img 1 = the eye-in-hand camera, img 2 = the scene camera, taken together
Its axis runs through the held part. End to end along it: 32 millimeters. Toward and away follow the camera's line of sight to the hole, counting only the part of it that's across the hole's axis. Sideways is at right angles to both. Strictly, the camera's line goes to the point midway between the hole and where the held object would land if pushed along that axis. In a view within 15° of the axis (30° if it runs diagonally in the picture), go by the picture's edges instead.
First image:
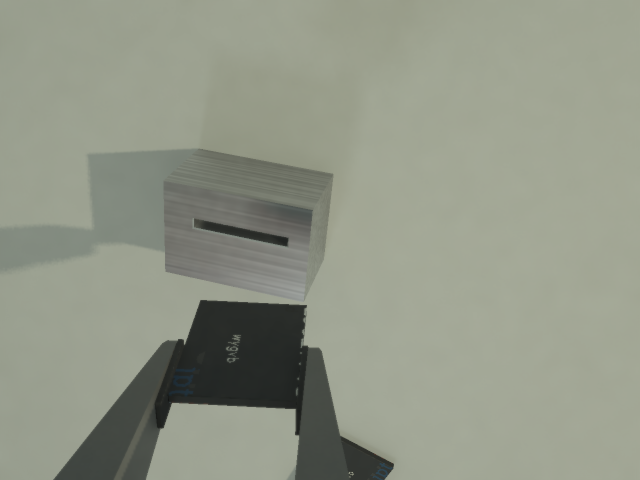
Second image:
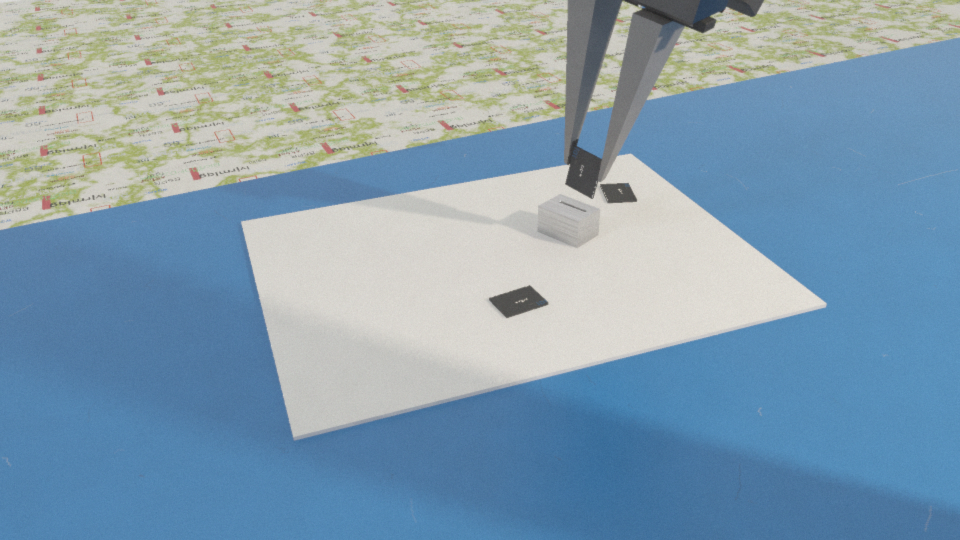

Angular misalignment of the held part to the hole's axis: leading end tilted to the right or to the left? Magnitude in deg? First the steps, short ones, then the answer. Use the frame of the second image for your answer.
Leading end at (579,191)
30 mm back along its center line: (588,155)
If it were straight, that would be at (581,152)
The difference has a component of 7.6 px to the right
At about 1.44 px/mm, that's 7.6 / 1.44 = 5.3 mm
Its rear end leans asin(5.3 / 30) = 10° that way, so its leading end points to the left
Answer: left, 10 deg
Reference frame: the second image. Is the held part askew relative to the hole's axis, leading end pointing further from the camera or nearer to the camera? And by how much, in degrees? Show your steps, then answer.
Leading end at (579,191)
30 mm back along its center line: (588,155)
If it were straight, that would be at (581,152)
The difference has a component of 1.7 px nearer to the camera
At about 0.58 px/mm, that's 1.7 / 0.58 = 2.9 mm
Its rear end leans asin(2.9 / 30) = 6° that way, so its leading end points further from the camera
Answer: further, 6 deg
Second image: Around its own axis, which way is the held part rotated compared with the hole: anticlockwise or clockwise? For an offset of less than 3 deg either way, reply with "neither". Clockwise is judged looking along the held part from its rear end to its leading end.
anticlockwise
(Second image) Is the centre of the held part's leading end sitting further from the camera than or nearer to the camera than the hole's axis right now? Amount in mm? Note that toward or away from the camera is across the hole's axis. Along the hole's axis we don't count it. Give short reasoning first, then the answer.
The second image: leading end at (579,191), hole at (572,206)
The first image: leading end at (253,305), hole at (239,233)
Let g be the gap along the axis, d the offset away from the second image's camera, and s the offset to the right in the second image
s ≈ 4.0 mm
In the second image it looks 10.9 mm out along the axis: 0.89 g + 0.46 d = 10.9
In the first image it looks 12.2 mm across the axis (right is positive): -0.91 d + 0.42 s = 12.2
Solving: g = 18.2 mm, d = -11.6 mm
Answer: nearer, 11.6 mm
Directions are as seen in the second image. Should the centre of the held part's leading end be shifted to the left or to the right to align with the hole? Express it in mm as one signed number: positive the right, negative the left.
-4.0
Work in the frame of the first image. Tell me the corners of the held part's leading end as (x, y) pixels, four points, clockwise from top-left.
(200,299), (306,304), (306,312), (201,307)
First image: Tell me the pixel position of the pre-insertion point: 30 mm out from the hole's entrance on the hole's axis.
(191,298)
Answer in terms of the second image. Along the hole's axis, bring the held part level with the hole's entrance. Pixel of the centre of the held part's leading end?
(577,213)
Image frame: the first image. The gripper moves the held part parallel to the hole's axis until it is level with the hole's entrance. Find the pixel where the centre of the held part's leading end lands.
(277,265)
